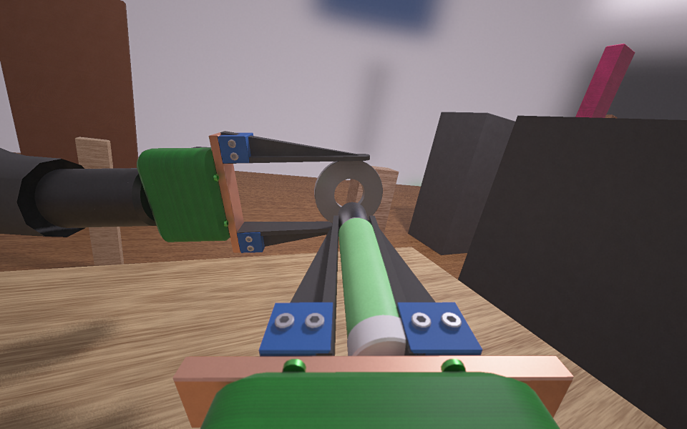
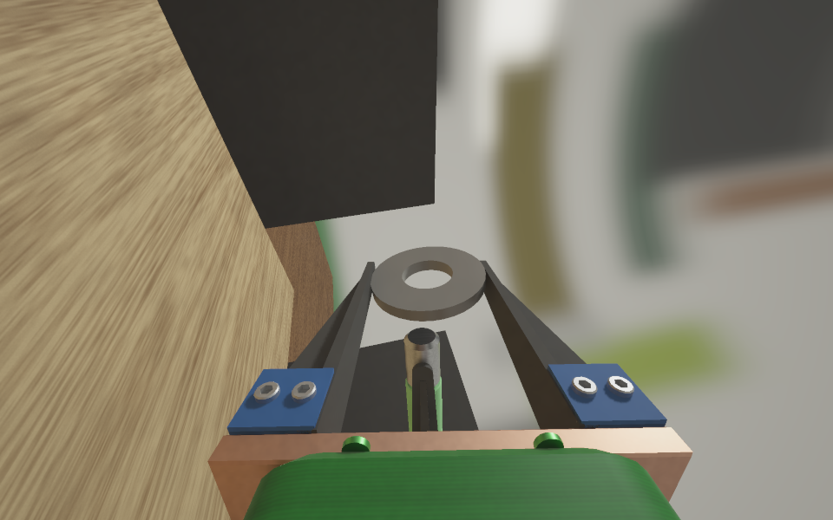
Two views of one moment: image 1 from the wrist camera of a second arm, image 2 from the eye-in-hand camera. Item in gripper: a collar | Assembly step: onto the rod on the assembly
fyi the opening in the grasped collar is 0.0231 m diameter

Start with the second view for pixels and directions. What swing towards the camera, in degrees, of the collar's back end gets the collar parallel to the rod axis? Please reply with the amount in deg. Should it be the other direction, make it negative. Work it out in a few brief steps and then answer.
Leading end at [428, 283]
10 mm back along its center line: [426, 265]
If it were straight, that would be at [427, 263]
The difference has a component of 1.2 px closer to the camera
At about 0.89 px/mm, that's 1.2 / 0.89 = 1.3 mm
Its back end leans asin(1.3 / 10) = 7° that way, so its leading end points farther from the camera
So: -7
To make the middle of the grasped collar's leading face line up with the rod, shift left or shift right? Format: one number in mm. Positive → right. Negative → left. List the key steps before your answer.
Leading end at [428, 283], rod at [421, 335]
Gap along the axis ≈ 28.4 mm
Pushed straight on, it lands at [429, 334]
Its miss has a component of 8.4 px right
Scale that way ≈ 2.01 px/mm
Offset = 8.4 / 2.01 = 4.2 mm
So: -4.2
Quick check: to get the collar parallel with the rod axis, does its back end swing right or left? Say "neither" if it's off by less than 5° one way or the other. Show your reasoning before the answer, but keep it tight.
Leading end at [428, 283]
10 mm back along its center line: [426, 265]
If it were straight, that would be at [427, 263]
The difference has a component of 1.3 px left
At about 2.23 px/mm, that's 1.3 / 2.23 = 0.6 mm
Its back end leans asin(0.6 / 10) = 3° that way, so its leading end points right
So: neither
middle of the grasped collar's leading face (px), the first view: [349, 194]
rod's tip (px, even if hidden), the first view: [351, 214]
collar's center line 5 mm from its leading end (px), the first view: [348, 192]
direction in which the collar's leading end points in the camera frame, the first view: [0.19, 0.32, -0.93]
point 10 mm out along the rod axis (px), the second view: [420, 318]
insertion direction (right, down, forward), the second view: [0.04, 0.92, 0.38]
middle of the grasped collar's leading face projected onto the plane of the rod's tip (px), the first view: [353, 208]
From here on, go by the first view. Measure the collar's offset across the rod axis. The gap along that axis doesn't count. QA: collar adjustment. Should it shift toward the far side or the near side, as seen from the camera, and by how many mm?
Far side, 3.9 mm
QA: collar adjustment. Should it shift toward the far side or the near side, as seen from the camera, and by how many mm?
Far side, 3.9 mm
